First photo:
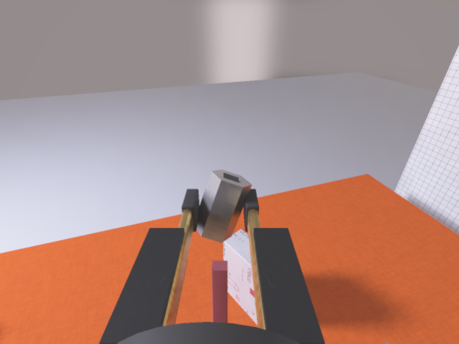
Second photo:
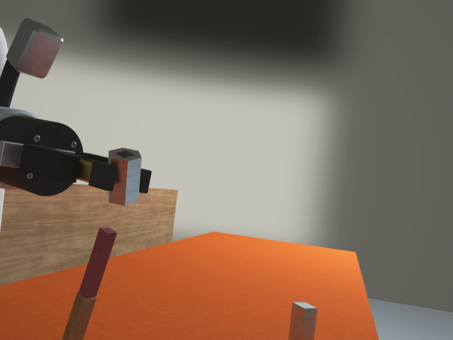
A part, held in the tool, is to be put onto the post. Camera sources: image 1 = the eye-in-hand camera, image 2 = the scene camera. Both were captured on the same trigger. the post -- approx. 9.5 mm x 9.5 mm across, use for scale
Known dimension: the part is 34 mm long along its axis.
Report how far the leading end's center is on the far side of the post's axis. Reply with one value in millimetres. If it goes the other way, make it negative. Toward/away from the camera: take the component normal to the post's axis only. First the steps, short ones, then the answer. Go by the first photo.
The first photo: leading end at (212, 230), post at (219, 265)
The second photo: leading end at (122, 198), post at (108, 230)
Let g be the gap along the axis, d the offset away from the first photo's camera, and s the offset to the right in the first photo
s ≈ -4.1 mm
In the first photo it looks 19.0 mm out along the axis: 0.8 g + 0.6 d + 0.01 s = 19.0
In the second photo it looks 24.2 mm out along the axis: 0.94 g - 0.22 d - 0.24 s = 24.2
Solving: g = 24.5 mm, d = -0.9 mm
So: -0.9
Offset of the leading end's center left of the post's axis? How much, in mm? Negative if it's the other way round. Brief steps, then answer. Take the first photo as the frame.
Leading end at (212, 230), post at (219, 265)
Gap along the axis ≈ 24.3 mm
Pushed straight on, it lands at (213, 266)
Its miss has a component of 6.8 px left
Scale that way ≈ 1.64 px/mm
Offset = 6.8 / 1.64 = 4.1 mm
So: 4.1
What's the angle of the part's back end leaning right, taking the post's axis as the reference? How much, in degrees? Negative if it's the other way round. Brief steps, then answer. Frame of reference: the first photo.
Leading end at (212, 230)
30 mm back along its center line: (229, 184)
If it were straight, that would be at (211, 181)
The difference has a component of 17.8 px right
At about 1.82 px/mm, that's 17.8 / 1.82 = 9.8 mm
Its back end leans asin(9.8 / 30) = 19° that way, so its leading end points left
So: 19
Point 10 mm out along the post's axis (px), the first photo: (219, 251)
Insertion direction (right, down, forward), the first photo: [0.00, 0.96, 0.28]
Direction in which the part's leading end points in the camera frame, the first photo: [-0.33, 0.91, 0.25]
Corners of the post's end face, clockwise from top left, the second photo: (99, 227), (109, 227), (117, 233), (107, 233)
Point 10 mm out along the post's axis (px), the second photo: (112, 217)
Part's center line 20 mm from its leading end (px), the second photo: (123, 172)
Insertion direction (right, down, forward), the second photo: [-0.34, 0.93, 0.12]
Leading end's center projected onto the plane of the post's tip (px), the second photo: (112, 229)
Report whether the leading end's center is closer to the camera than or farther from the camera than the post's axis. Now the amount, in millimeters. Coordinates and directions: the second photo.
3.6 mm farther
